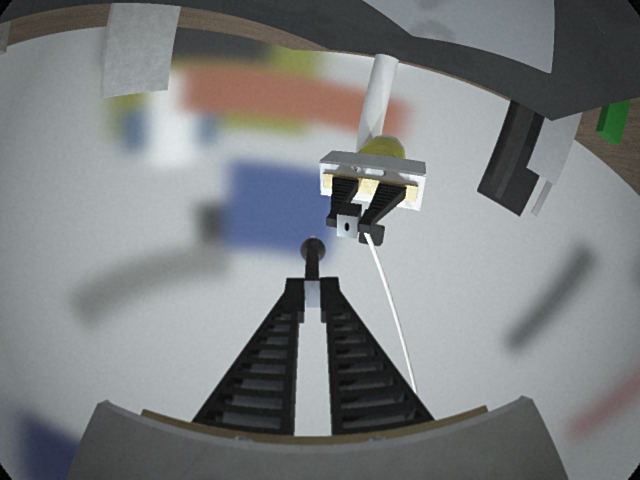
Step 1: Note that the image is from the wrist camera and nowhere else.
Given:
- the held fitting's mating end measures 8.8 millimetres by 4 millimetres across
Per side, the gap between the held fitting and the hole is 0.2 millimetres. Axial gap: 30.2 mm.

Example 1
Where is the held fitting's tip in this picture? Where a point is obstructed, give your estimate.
x=313, y=240

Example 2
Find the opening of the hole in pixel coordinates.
x=346, y=226

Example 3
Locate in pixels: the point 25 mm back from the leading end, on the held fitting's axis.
x=312, y=257

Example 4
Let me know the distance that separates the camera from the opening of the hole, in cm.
20.9 cm

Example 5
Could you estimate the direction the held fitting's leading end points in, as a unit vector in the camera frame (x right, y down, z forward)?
[-0.02, -0.45, 0.89]

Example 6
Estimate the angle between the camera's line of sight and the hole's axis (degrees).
35

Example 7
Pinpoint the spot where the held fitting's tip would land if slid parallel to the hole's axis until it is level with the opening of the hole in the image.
x=324, y=220

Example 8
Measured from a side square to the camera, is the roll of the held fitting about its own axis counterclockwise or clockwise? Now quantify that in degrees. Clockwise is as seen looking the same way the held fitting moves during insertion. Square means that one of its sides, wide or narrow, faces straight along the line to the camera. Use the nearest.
Unclear from this view: somewhere between 9° clockwise and 19° counterclockwise. A closer look or another angle would help.

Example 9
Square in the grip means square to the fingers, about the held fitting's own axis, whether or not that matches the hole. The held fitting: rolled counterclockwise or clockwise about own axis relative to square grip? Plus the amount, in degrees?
Unclear from this view: probably between 18° clockwise and 11° counterclockwise. A closer look or another angle would help.

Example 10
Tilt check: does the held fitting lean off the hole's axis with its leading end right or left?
Left

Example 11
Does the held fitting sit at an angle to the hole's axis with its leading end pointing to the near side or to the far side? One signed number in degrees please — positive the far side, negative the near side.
16

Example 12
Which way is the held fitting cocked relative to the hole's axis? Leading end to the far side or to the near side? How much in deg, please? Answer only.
16° to the far side

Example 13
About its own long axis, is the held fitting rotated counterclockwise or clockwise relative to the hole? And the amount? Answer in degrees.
Hard to tell from this view: somewhere between 19° clockwise and 9° counterclockwise. I'd look again from closer, or from another side.
